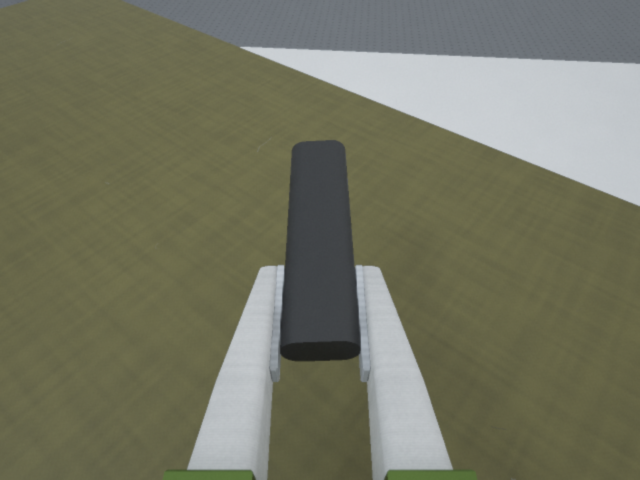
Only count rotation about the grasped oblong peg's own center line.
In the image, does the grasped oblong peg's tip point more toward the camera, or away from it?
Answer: Away
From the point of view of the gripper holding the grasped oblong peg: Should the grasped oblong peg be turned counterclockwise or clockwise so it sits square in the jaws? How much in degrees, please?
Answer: Clockwise, 3.2°
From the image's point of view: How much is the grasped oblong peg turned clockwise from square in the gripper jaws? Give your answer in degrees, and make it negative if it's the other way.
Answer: -3.2
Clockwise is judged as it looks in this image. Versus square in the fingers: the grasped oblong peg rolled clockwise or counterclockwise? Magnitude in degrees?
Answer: Counterclockwise, 3.2°
